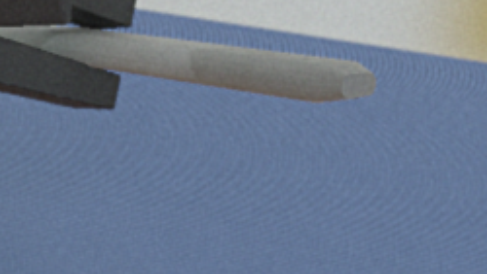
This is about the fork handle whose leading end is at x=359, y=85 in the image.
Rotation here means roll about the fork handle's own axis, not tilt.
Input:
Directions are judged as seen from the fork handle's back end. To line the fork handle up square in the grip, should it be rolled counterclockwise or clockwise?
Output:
counterclockwise

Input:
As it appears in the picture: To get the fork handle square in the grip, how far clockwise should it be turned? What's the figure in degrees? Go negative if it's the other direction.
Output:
18
